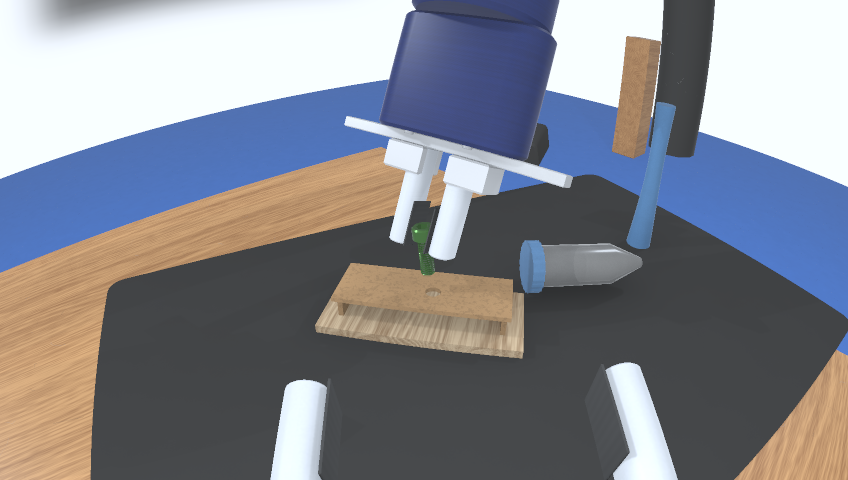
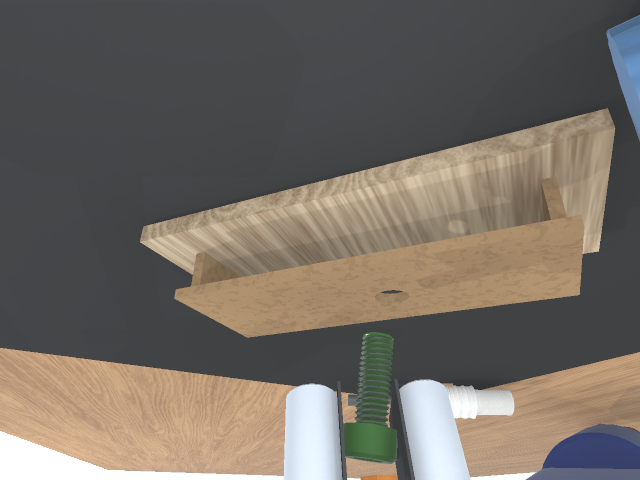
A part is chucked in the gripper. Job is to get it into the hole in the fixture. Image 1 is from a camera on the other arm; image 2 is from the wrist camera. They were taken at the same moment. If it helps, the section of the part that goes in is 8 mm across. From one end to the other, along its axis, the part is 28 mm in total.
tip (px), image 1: [428, 272]
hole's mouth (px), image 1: [433, 291]
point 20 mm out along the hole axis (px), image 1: [433, 261]
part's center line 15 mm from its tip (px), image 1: [425, 248]
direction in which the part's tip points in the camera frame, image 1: [0.10, 0.89, 0.44]
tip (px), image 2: [378, 336]
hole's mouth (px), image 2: [391, 296]
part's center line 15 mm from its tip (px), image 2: [373, 399]
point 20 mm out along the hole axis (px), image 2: [396, 374]
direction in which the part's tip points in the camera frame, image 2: [0.14, -0.87, 0.47]
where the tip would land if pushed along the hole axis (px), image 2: [376, 295]
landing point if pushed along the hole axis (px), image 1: [427, 288]
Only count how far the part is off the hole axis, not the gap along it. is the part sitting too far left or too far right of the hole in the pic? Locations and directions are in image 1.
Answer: too far left
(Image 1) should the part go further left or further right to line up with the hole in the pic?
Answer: further right
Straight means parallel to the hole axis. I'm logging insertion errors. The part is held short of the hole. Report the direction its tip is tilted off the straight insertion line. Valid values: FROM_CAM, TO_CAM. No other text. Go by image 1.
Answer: TO_CAM
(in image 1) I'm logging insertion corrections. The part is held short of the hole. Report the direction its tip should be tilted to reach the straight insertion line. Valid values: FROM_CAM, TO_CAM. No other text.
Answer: FROM_CAM
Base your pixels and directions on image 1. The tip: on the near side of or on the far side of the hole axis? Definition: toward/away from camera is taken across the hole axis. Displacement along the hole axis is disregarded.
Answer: far side
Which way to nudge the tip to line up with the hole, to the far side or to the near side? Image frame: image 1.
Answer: near side
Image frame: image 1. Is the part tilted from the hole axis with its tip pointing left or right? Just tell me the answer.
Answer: right
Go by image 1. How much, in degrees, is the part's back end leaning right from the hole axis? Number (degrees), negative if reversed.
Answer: -6
